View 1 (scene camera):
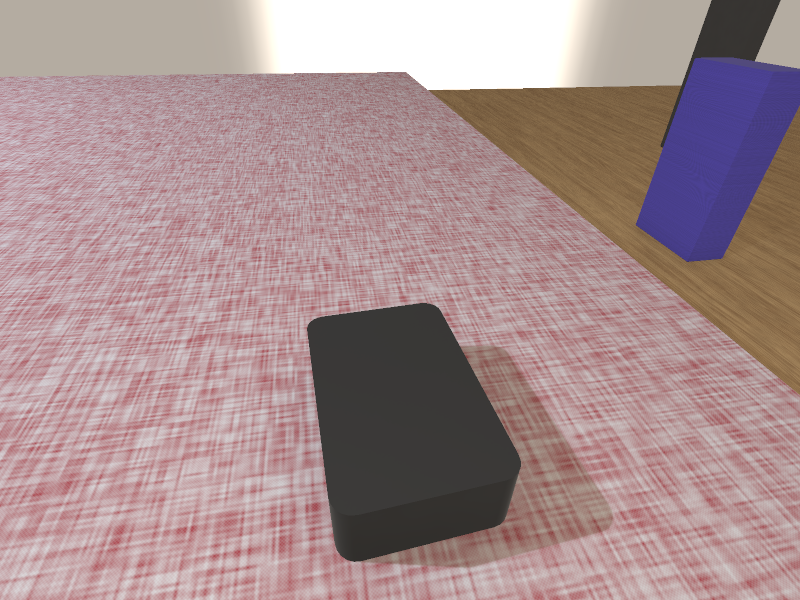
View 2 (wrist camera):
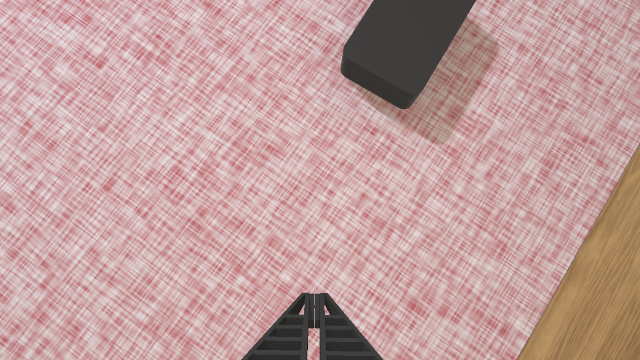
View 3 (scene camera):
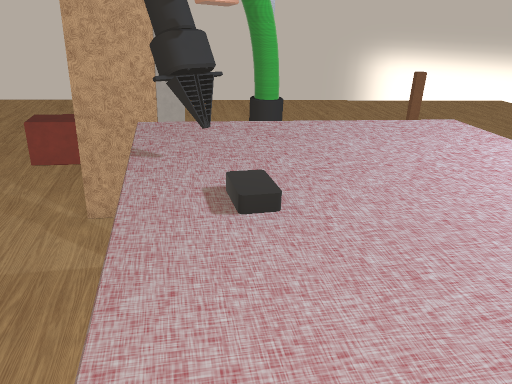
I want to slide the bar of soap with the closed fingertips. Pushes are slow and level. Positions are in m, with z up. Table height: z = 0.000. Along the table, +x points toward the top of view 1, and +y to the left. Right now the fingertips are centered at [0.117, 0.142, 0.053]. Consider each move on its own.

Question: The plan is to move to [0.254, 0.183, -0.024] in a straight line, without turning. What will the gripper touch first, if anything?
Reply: The table

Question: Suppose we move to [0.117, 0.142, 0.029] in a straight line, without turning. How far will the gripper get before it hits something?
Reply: All the way

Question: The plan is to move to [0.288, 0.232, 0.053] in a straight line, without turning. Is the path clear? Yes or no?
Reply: Yes

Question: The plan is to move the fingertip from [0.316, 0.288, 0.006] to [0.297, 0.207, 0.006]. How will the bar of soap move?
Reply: It slides, and turns clockwise by about 35° (seen from above).

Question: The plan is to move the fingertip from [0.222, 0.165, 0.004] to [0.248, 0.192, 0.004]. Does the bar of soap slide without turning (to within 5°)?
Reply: Yes

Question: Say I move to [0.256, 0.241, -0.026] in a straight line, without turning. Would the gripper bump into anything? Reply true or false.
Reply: true

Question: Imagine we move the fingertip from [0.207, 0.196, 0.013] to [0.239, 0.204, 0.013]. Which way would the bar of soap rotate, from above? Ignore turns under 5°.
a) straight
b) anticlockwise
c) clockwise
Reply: a

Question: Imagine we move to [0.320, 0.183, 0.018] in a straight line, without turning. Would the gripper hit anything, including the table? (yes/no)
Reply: no

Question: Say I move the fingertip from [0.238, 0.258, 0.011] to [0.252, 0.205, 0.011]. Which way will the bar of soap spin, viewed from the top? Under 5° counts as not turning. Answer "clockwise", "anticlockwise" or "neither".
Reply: anticlockwise
